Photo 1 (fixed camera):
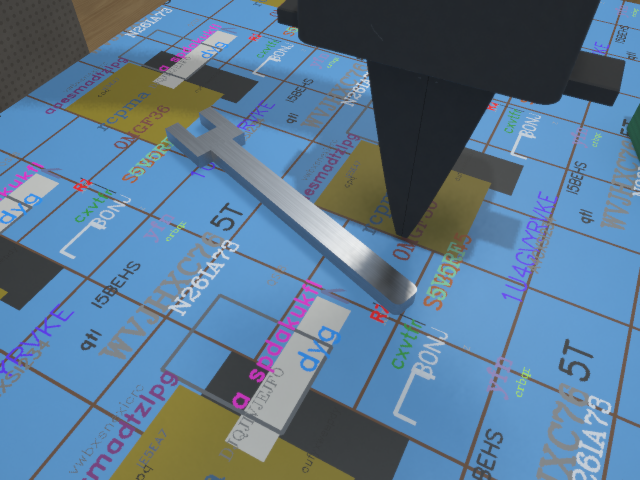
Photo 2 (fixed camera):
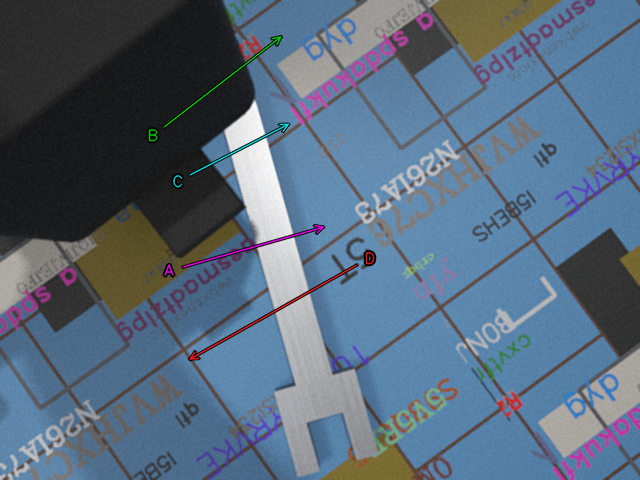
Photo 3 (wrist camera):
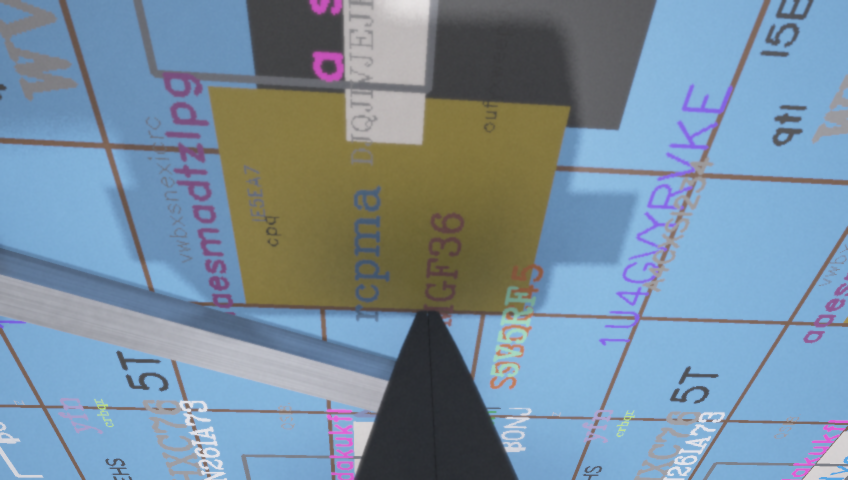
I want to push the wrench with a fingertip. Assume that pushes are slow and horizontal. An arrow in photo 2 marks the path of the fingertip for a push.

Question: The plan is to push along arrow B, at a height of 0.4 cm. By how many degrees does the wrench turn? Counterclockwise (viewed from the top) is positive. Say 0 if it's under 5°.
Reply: -16
